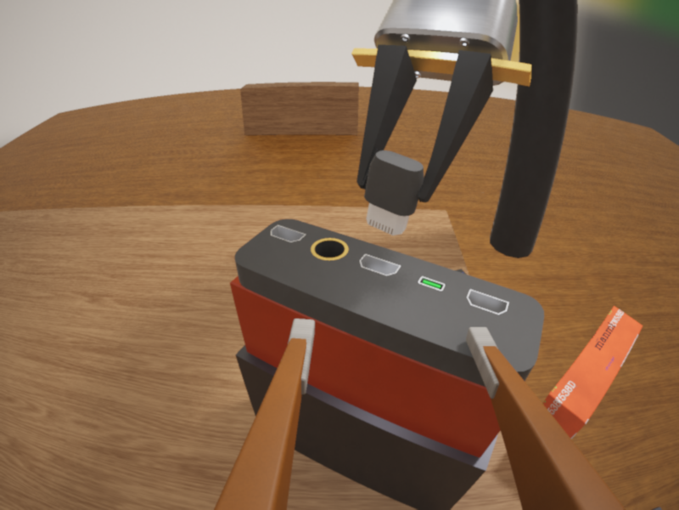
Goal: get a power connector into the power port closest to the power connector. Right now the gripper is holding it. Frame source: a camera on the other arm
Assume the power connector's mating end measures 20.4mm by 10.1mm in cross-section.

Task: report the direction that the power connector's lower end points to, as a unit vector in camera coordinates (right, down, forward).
[-0.12, 0.75, 0.65]

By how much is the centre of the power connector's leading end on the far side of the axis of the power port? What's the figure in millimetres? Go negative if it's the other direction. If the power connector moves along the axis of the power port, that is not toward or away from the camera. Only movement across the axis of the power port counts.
3.5

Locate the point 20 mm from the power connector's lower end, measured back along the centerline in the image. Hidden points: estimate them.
(392, 192)

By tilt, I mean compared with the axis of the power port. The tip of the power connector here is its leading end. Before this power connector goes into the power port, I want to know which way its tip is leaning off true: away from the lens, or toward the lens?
Away from the lens

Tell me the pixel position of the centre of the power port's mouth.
(378, 265)

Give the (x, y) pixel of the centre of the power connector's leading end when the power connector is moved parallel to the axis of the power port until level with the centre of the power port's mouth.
(381, 261)

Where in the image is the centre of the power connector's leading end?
(384, 225)

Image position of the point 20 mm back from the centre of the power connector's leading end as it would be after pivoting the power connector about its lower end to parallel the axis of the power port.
(387, 191)
